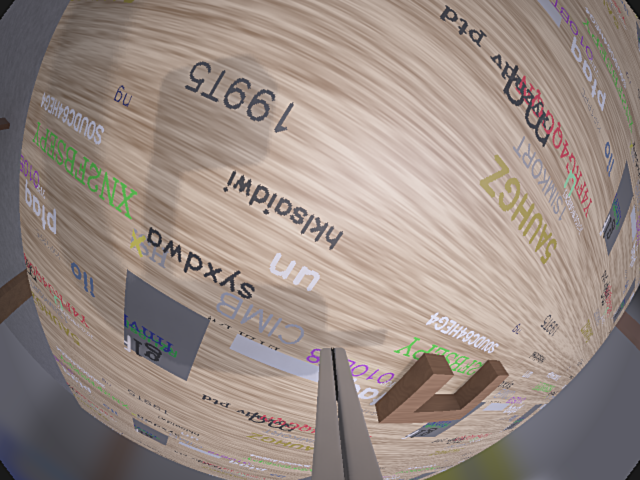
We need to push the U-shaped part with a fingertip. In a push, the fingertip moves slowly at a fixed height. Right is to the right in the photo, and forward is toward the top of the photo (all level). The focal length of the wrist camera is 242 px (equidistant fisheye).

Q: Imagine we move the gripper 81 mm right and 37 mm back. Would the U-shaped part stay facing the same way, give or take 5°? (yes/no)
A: no

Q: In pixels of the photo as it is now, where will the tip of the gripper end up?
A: (454, 373)

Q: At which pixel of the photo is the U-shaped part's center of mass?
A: (440, 398)

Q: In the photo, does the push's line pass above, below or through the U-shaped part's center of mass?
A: Above it

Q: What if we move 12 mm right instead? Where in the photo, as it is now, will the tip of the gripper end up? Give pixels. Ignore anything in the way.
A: (357, 349)
